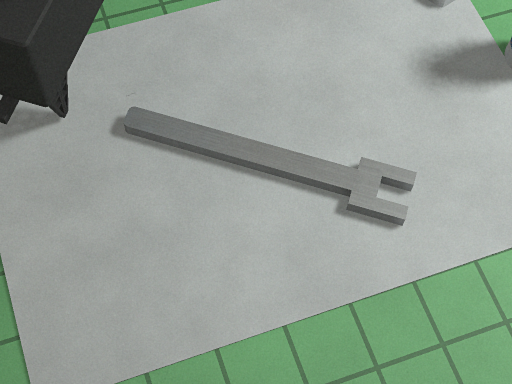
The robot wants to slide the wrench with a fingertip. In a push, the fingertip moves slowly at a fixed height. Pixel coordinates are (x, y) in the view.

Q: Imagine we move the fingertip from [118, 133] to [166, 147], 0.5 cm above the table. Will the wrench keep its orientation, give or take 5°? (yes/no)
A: yes
